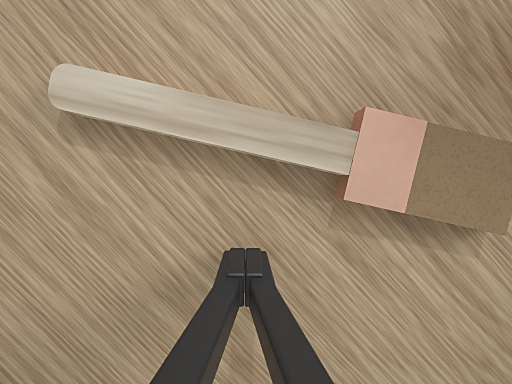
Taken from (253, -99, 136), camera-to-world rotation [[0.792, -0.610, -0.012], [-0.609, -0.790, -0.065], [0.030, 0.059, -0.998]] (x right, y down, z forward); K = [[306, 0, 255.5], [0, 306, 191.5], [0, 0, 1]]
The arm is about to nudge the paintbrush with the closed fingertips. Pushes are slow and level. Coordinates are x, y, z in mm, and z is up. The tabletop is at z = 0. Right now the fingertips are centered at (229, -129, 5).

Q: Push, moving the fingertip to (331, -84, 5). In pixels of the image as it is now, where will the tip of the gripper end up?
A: (372, 31)

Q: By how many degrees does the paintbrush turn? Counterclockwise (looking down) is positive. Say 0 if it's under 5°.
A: -41

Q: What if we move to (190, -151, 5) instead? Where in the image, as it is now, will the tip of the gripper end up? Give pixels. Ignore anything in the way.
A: (206, 355)

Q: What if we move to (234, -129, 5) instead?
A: (255, 255)

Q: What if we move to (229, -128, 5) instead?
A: (243, 260)
